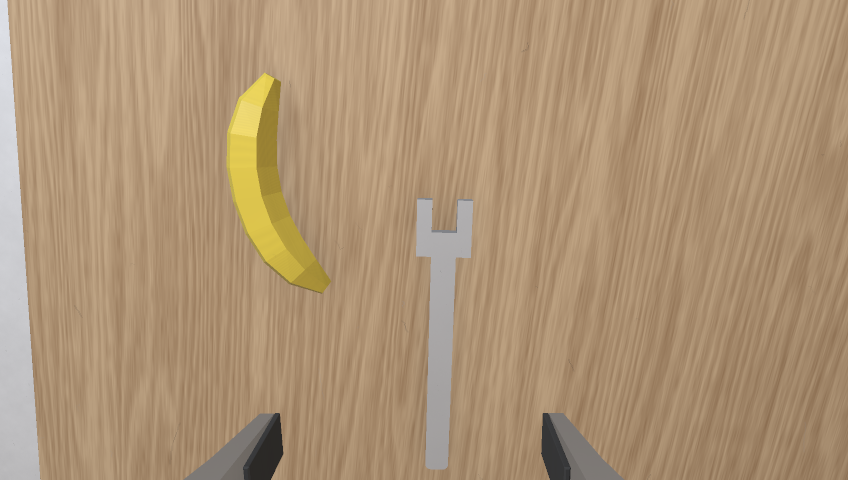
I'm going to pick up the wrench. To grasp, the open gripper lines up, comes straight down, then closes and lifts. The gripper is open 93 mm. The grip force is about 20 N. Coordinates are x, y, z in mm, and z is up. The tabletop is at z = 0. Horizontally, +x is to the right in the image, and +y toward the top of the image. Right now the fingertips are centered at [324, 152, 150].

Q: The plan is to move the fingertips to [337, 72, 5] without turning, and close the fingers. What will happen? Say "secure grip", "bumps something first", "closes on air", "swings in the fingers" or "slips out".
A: secure grip

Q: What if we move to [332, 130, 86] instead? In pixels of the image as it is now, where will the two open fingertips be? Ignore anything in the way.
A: [341, 397] and [528, 397]

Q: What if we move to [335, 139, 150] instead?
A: [314, 465] and [571, 465]

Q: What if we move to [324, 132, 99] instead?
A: [318, 408] and [515, 408]

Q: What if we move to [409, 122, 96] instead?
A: [497, 425] and [694, 425]

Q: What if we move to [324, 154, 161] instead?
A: [270, 451] and [549, 451]

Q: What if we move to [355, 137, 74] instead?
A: [388, 373] and [567, 372]
